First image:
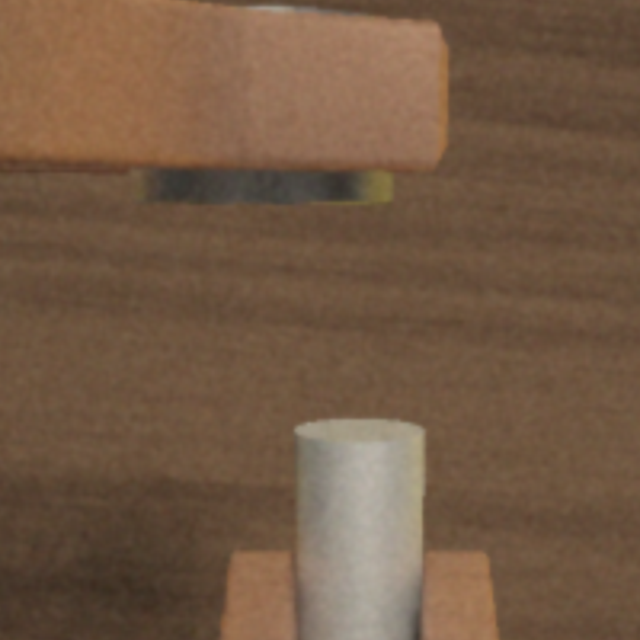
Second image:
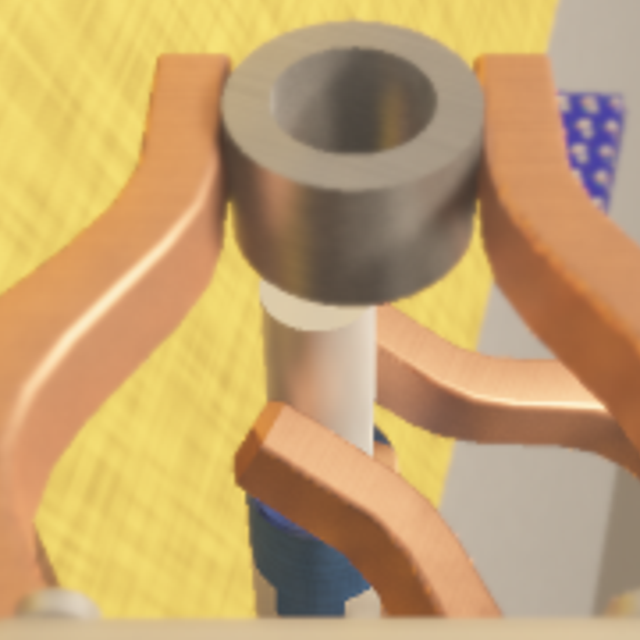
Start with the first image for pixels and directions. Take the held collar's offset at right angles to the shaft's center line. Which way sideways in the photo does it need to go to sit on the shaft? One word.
right

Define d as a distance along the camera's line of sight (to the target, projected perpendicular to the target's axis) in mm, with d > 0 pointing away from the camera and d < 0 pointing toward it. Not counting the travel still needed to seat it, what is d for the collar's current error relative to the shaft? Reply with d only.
-8
